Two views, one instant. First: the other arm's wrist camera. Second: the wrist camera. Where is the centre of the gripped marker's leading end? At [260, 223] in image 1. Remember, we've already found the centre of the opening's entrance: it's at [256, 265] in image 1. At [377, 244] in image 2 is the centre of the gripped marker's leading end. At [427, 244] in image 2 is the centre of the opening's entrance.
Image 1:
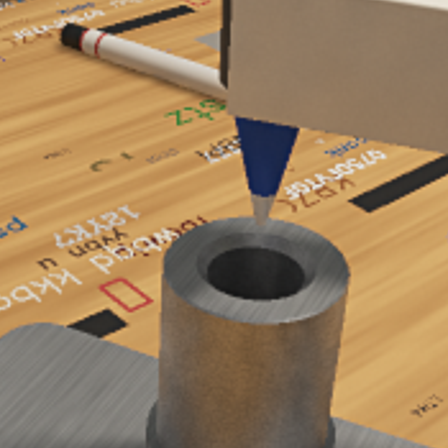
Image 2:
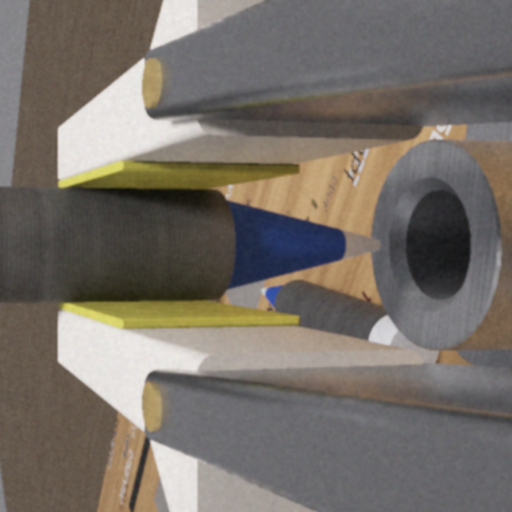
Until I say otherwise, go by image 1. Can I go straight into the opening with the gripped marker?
Yes. It's lined up and straight, so slide it straight in.
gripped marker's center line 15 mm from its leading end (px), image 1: [266, 149]
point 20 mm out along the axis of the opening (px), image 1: [264, 169]
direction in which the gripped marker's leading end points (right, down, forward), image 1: [0.03, 0.88, 0.47]
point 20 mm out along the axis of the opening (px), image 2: [314, 244]
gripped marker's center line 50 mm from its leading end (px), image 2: [76, 244]
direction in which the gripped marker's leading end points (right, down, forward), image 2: [0.98, 0.00, 0.19]
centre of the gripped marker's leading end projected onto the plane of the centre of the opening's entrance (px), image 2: [427, 244]
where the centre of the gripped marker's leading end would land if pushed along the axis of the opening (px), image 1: [257, 265]
